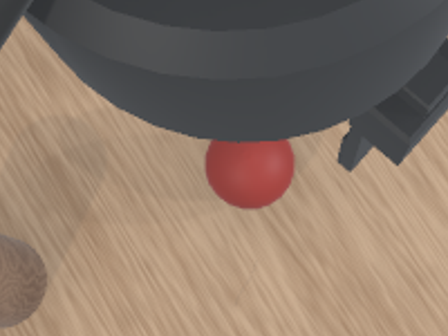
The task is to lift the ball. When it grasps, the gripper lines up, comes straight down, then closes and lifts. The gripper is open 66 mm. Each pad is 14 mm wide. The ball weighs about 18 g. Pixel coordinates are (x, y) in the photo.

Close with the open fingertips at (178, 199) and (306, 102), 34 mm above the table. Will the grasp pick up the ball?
No
